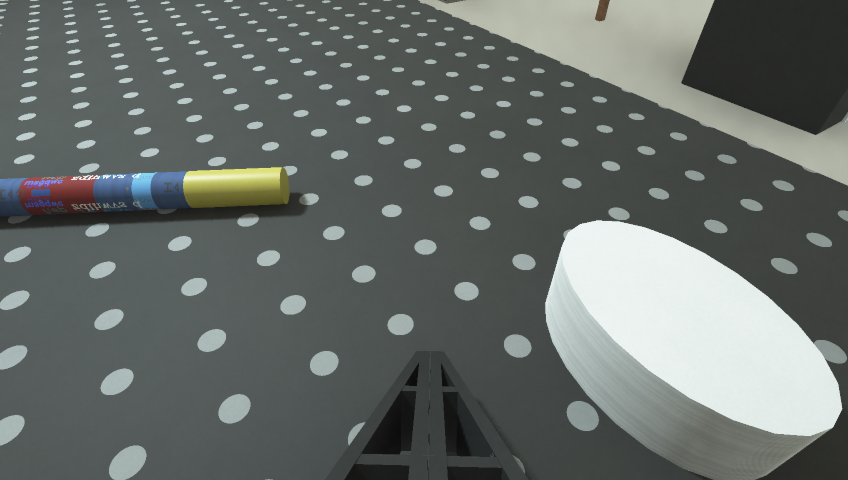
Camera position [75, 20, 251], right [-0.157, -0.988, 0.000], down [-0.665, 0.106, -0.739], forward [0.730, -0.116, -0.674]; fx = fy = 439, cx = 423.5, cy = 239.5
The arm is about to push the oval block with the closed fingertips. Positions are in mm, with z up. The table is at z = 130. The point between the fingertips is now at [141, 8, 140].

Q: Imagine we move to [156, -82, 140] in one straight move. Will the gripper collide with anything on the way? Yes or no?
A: Yes

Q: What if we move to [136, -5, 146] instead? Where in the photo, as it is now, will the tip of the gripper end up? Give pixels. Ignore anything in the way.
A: [478, 367]

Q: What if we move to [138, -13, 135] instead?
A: [500, 380]
